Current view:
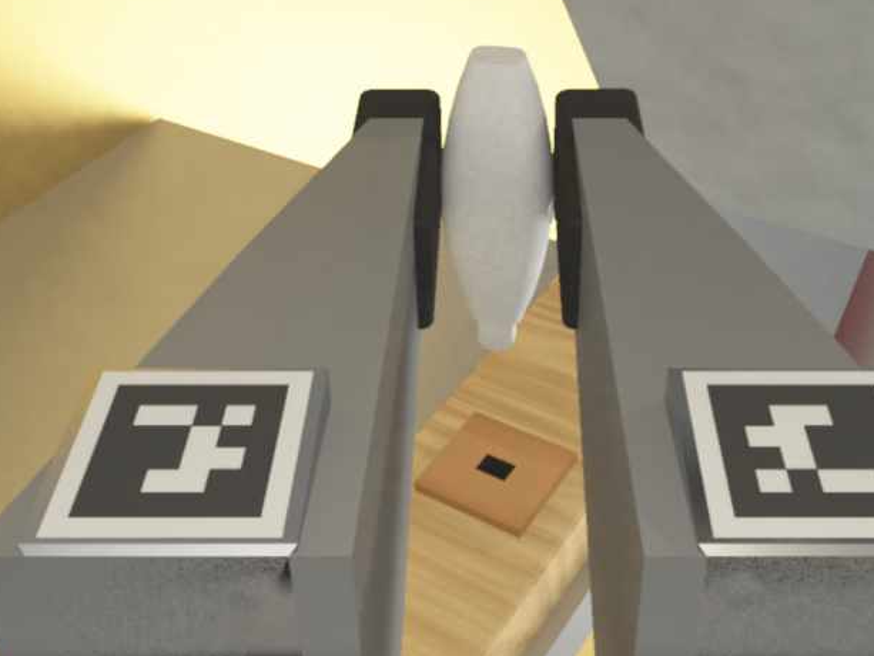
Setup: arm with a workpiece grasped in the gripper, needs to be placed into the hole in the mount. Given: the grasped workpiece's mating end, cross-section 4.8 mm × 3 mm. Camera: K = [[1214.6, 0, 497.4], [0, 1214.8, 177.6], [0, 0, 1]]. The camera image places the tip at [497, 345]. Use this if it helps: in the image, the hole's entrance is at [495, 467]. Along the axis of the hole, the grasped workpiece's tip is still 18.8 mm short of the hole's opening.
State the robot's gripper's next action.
Swing the workpiece's rear end 5 degrees left, pivoting on its tip. Twist it 22 degrees clockwise, as seen from its rear end. Move the workpiece 2.3 mm left and 4.8 mm to the near side. Then push it straight in.
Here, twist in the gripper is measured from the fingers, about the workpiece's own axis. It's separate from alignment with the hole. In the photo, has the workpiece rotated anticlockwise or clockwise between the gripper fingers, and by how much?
It has rotated 11° clockwise between the fingers.
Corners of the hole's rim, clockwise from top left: [487, 453], [516, 465], [504, 481], [474, 468]
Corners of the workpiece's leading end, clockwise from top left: [487, 339], [509, 342], [507, 351], [485, 348]
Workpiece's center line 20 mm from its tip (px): [497, 227]
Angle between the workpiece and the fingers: 90 degrees
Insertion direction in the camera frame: [0.09, 0.83, 0.56]
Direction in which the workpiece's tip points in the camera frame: [0.00, 0.84, 0.54]
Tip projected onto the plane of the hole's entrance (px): [508, 440]
